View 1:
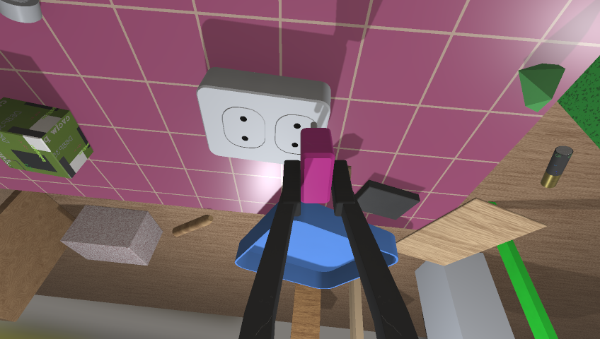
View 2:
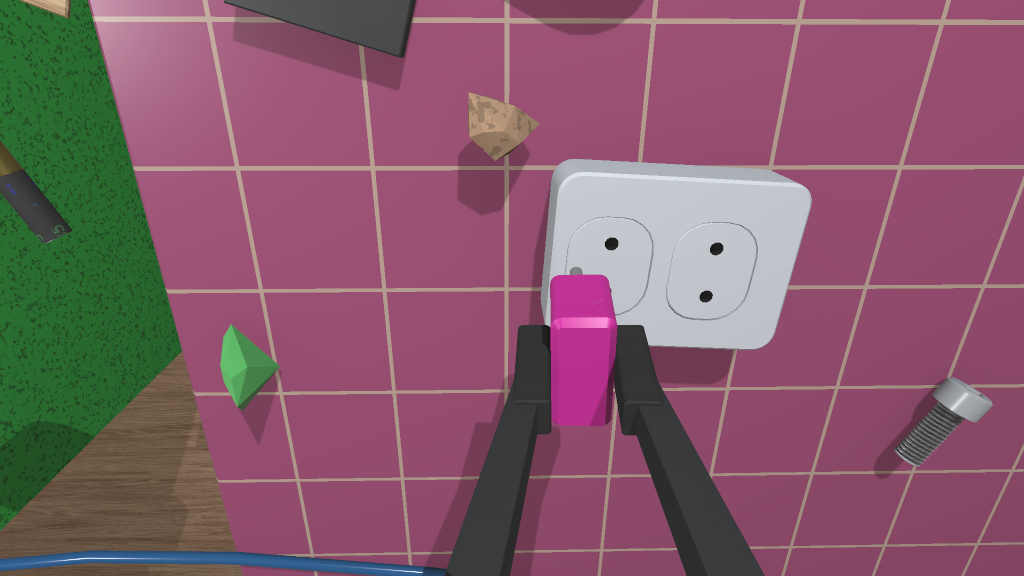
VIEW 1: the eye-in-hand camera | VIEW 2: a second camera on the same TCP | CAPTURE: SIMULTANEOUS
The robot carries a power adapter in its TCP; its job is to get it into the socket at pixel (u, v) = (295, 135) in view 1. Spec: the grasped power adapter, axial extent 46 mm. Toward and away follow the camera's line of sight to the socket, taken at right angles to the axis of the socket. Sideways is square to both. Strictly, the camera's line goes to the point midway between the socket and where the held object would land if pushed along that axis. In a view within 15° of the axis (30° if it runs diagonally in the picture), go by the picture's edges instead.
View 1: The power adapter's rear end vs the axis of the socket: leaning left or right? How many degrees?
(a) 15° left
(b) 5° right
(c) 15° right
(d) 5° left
b
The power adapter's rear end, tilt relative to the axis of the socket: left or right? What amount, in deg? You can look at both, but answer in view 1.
5° right
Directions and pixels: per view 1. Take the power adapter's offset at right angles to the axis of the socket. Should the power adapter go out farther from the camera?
Yes
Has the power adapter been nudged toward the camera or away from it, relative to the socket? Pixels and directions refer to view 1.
Toward it
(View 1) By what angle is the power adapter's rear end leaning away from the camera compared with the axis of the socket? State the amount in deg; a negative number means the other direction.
-7
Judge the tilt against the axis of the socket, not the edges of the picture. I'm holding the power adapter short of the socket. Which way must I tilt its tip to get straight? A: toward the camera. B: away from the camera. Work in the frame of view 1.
A
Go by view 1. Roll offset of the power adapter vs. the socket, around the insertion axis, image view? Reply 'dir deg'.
ccw 6
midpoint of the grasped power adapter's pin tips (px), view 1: (313, 135)
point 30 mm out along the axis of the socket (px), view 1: (291, 166)
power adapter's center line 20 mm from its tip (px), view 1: (314, 153)
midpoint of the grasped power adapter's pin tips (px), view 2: (575, 294)
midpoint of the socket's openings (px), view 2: (608, 268)
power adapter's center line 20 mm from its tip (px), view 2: (578, 326)
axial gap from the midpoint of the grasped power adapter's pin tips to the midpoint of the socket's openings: 6.2 mm
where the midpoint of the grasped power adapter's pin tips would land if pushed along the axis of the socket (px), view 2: (573, 287)
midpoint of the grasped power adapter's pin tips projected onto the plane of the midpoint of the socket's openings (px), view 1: (313, 129)
